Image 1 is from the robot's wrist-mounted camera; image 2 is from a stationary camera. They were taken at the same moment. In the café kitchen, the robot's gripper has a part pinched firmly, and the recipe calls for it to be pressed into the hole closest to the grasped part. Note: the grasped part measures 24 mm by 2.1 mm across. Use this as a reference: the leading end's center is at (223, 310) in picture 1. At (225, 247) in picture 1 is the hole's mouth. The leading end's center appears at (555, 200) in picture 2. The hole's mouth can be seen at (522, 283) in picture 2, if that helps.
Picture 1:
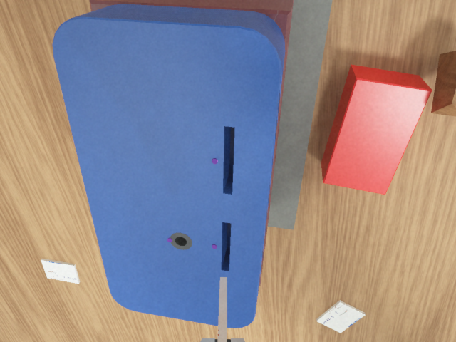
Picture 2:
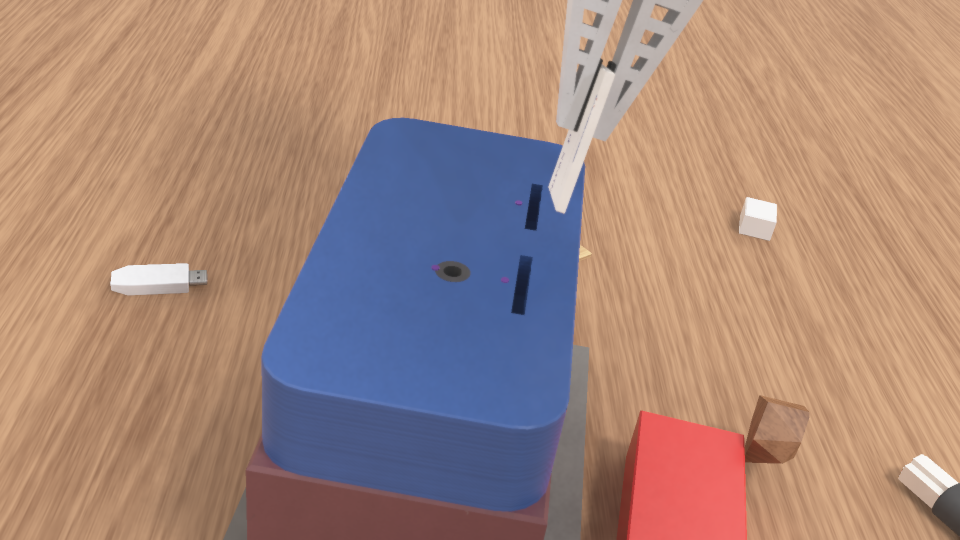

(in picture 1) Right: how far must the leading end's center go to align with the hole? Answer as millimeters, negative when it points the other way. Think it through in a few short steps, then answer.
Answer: Leading end at (223, 310), hole at (225, 247)
Gap along the axis ≈ 26.0 mm
Pushed straight in, it lands at (236, 251)
Its miss has a component of 10.9 px right
Scale that way ≈ 2.64 px/mm
Offset = 10.9 / 2.64 = 4.1 mm
=> -4.1
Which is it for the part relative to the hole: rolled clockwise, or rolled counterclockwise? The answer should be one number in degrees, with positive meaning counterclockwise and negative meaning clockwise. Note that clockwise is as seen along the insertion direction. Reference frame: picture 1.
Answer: 3
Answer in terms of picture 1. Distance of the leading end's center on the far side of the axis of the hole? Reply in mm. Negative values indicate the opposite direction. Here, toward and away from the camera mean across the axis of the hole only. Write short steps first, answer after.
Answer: Picture 1: leading end at (223, 310), hole at (225, 247)
Picture 2: leading end at (555, 200), hole at (522, 283)
Let g be the gap along the axis, d the offset away from picture 1's camera, and s the offset to the right in picture 1
s ≈ 4.1 mm
In picture 1 it looks 19.0 mm out along the axis: 0.72 g + 0.7 d - 0.01 s = 19.0
In picture 2 it looks 20.6 mm out along the axis: 0.81 g - 0.58 d - 0.07 s = 20.6
Solving: g = 26.1 mm, d = 0.4 mm
=> 0.4
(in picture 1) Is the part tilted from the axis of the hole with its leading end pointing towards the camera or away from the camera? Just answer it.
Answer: away
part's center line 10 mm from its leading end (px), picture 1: (223, 332)
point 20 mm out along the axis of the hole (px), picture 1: (215, 290)
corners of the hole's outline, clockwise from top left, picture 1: (222, 222), (231, 223), (229, 271), (221, 270)
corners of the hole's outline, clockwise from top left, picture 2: (520, 254), (532, 257), (524, 315), (511, 312)
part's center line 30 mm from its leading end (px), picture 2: (600, 75)
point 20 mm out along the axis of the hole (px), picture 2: (535, 216)
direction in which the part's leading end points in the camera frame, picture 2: [-0.31, 0.91, 0.28]
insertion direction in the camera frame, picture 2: [-0.13, 0.81, 0.58]
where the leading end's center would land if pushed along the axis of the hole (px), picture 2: (537, 289)
